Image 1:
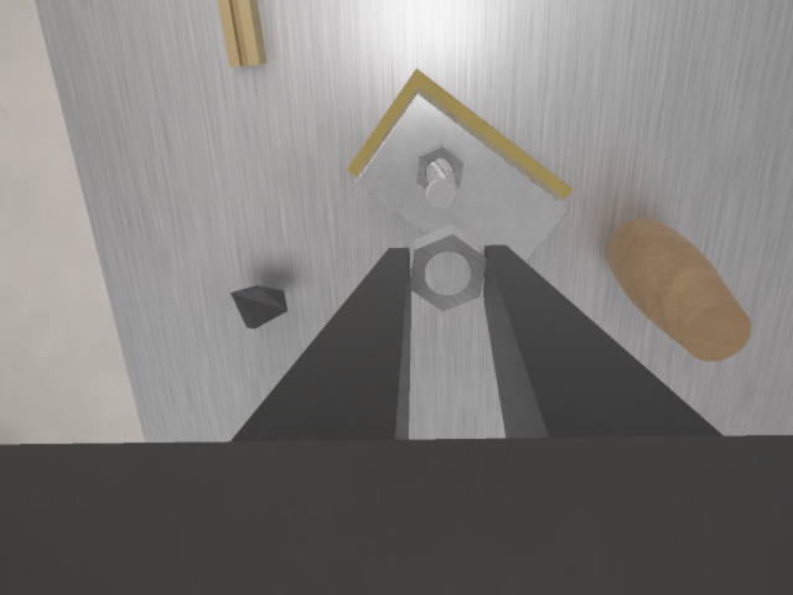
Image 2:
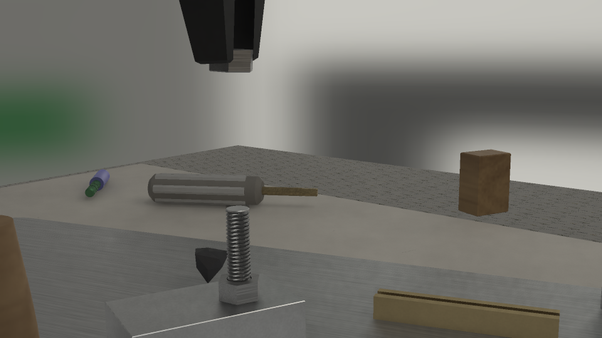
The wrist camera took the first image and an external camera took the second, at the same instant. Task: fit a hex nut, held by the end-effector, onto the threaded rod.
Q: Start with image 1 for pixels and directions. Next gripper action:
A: Swing the hex nut's tail end 2 degrees away from the viewer, pivoting on its leading end. Move the hex nut 1 mm toward the viewer. Then slide it straight on.
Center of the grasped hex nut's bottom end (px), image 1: (446, 261)
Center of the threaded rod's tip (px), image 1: (441, 194)
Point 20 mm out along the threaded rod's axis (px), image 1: (443, 217)
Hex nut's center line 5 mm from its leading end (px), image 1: (447, 270)
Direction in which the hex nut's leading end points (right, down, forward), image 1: [0.05, -0.38, 0.92]
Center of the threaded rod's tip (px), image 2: (237, 208)
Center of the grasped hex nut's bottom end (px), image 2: (231, 71)
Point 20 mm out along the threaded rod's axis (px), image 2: (236, 147)
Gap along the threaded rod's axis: 44 mm
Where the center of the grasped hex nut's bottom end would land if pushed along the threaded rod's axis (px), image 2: (234, 207)
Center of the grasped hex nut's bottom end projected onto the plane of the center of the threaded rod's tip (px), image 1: (441, 198)

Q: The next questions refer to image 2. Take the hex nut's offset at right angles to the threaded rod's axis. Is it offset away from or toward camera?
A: Away

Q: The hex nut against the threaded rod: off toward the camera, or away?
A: away
